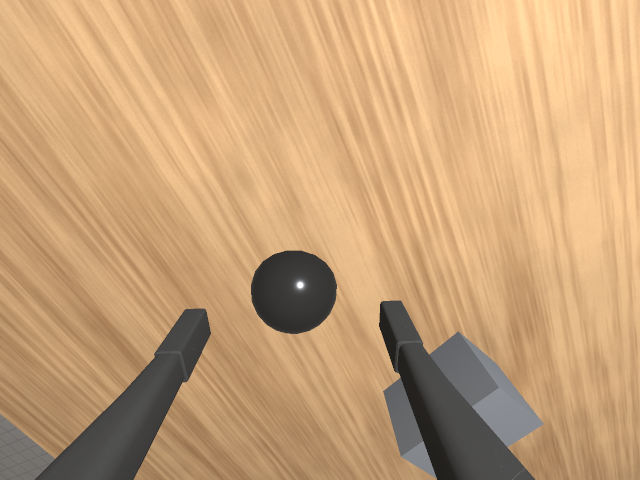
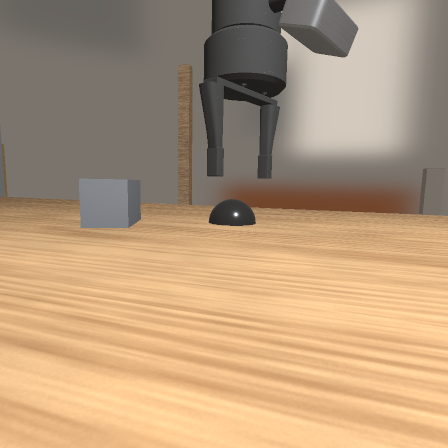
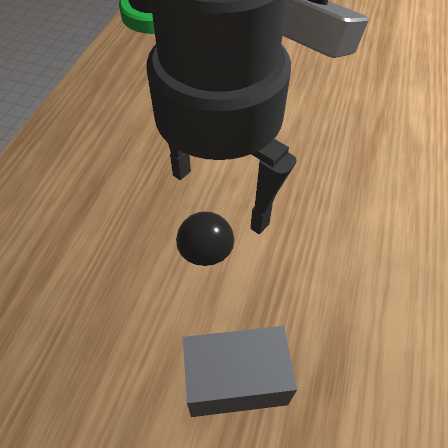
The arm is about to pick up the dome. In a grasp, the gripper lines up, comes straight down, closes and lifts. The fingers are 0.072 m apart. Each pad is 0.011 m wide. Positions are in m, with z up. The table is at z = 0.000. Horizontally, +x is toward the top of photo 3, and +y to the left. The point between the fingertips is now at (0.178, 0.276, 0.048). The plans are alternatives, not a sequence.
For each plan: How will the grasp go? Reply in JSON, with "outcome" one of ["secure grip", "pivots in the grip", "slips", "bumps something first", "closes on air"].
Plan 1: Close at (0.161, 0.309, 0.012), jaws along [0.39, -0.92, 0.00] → {"outcome": "bumps something first"}
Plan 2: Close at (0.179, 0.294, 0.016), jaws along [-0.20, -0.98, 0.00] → {"outcome": "slips"}
